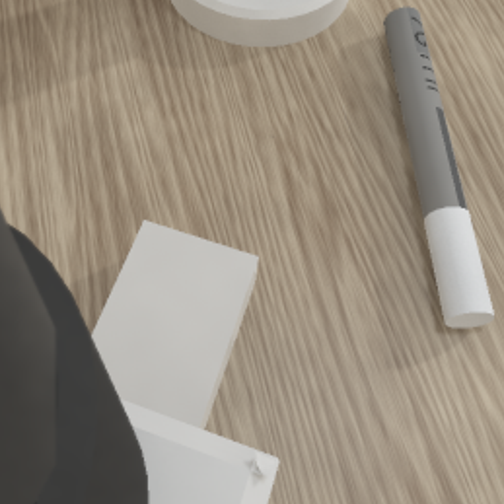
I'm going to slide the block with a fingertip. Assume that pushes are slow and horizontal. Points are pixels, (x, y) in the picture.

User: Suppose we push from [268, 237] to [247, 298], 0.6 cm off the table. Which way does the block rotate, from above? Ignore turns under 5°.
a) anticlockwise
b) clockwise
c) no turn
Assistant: b
